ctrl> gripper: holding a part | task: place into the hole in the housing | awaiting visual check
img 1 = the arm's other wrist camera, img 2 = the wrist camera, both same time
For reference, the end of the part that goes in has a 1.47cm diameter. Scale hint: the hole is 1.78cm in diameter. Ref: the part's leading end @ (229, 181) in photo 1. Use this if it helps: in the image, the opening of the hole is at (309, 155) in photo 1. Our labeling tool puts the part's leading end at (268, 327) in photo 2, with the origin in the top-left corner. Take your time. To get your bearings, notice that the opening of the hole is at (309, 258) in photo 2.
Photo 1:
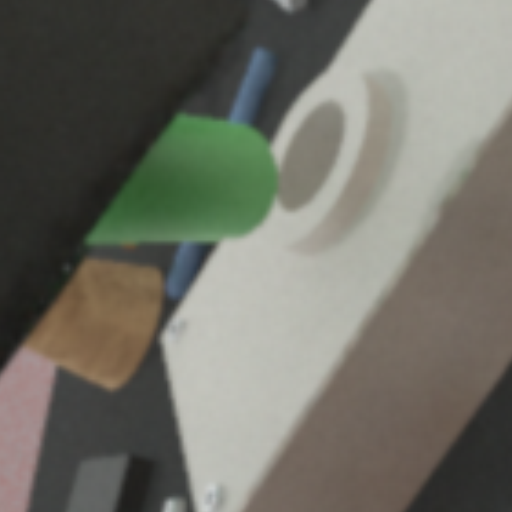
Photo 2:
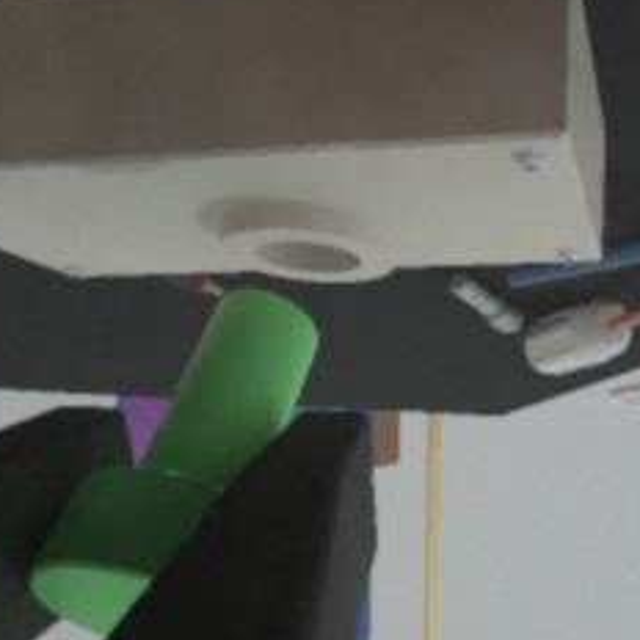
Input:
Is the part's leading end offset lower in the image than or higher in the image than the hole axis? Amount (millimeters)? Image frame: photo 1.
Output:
7.5 mm lower

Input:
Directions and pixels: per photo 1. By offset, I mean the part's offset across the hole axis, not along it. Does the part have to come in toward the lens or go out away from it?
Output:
out

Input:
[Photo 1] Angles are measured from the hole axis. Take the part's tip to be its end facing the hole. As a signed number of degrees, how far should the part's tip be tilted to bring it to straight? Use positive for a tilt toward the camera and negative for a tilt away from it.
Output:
+33°

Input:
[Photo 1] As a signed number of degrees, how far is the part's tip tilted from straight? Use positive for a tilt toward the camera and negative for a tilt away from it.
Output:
-33°

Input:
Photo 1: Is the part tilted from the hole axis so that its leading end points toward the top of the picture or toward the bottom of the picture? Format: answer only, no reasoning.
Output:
Up

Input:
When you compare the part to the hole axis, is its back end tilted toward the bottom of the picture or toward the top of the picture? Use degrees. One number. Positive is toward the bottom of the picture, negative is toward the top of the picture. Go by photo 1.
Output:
+11
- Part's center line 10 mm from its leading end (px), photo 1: (175, 178)
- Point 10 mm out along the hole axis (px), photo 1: (250, 128)
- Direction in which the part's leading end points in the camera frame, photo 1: [0.40, 0.07, 0.91]
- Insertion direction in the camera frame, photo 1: [0.75, 0.38, 0.54]
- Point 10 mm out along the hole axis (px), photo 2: (308, 316)
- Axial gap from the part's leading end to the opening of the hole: 15.5 mm
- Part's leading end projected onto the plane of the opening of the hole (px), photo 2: (270, 223)
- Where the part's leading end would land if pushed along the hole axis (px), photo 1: (331, 222)

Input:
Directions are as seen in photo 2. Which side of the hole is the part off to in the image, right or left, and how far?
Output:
Left, 6.0 mm

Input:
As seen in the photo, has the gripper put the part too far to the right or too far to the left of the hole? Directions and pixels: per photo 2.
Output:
It has put it too far to the left.
